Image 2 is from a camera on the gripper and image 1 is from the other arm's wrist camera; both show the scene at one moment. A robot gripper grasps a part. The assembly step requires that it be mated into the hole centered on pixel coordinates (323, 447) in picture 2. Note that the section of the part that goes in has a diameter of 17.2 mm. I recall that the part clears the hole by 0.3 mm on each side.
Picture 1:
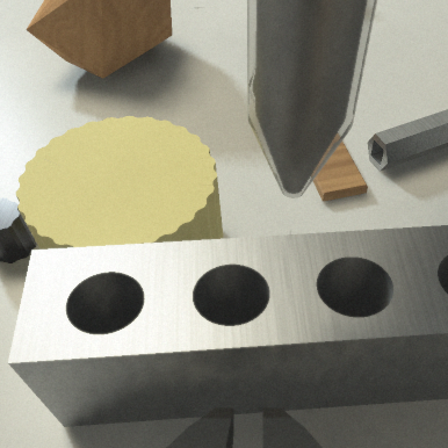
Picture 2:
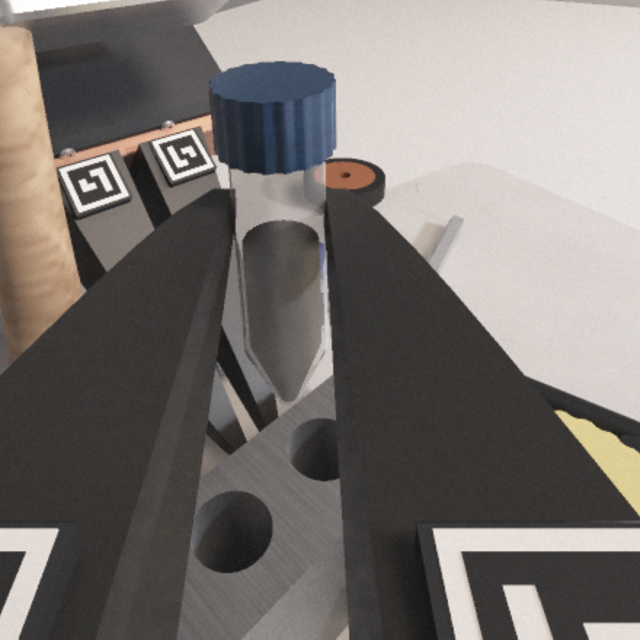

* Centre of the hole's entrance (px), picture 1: [231, 293]
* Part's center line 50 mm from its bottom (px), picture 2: [278, 192]
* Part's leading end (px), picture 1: [292, 190]
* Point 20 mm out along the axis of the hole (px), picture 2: [323, 385]
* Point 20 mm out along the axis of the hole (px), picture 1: [225, 231]
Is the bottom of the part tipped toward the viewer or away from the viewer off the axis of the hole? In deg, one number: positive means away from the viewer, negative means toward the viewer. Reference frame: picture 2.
+1
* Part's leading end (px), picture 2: [289, 398]
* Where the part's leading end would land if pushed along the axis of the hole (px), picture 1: [287, 282]
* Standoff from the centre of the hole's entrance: 2.7 cm
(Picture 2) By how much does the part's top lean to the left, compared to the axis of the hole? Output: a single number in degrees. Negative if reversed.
+1
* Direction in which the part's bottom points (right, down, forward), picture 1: [-0.03, 0.52, 0.85]
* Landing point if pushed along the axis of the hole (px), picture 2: [290, 489]
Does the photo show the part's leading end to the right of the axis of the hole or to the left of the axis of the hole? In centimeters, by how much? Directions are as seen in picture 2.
Left, 0.8 cm
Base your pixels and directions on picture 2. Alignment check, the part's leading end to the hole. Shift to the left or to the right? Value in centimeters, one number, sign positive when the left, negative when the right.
-0.8
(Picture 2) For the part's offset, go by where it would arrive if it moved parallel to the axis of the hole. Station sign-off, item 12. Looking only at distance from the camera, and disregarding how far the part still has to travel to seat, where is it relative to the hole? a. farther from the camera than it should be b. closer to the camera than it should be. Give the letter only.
b
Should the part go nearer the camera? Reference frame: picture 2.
No
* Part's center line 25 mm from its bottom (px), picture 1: [306, 53]
